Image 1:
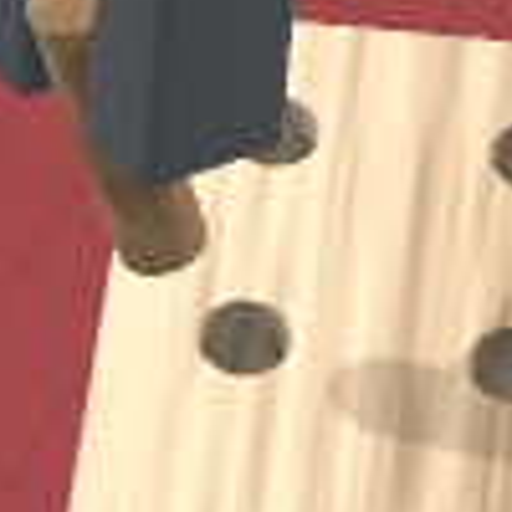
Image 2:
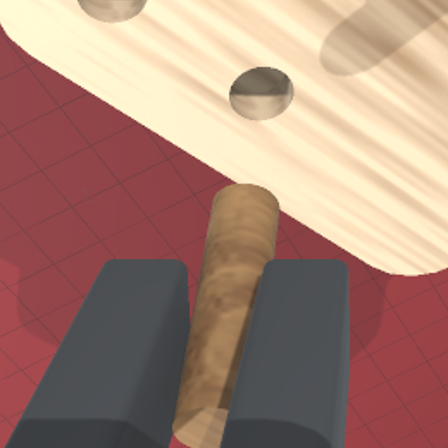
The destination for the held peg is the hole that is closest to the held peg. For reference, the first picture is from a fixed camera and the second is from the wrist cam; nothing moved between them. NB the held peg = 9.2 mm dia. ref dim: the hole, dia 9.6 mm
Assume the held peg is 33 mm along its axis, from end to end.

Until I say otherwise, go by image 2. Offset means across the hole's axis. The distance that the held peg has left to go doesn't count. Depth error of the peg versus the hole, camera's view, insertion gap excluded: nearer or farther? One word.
farther
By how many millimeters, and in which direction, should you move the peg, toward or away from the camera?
6.5 mm toward the camera
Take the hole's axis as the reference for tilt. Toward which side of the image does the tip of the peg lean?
Right
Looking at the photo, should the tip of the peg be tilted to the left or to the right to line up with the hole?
To the left.
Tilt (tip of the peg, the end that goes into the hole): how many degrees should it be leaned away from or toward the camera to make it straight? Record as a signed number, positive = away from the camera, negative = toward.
7°
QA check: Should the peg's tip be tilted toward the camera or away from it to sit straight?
The tip should be tilted 7° away from the camera.
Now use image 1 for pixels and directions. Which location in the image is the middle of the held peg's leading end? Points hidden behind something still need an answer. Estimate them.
[162, 241]
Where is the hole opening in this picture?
[244, 337]
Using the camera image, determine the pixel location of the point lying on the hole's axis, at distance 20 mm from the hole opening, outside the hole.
[246, 212]
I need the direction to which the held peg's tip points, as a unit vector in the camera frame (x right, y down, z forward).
[0.26, 0.66, 0.70]
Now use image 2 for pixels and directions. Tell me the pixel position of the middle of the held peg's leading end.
[246, 206]
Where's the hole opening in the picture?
[261, 94]
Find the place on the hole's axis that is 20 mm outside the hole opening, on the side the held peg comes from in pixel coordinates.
[278, 177]
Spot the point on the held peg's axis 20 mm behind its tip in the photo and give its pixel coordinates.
[228, 329]
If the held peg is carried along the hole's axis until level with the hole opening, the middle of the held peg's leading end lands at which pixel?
[235, 135]
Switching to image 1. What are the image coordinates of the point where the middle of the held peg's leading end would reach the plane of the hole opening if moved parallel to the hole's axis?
[163, 344]
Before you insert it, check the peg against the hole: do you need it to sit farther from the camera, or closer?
Farther
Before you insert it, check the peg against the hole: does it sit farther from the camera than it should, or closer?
Closer
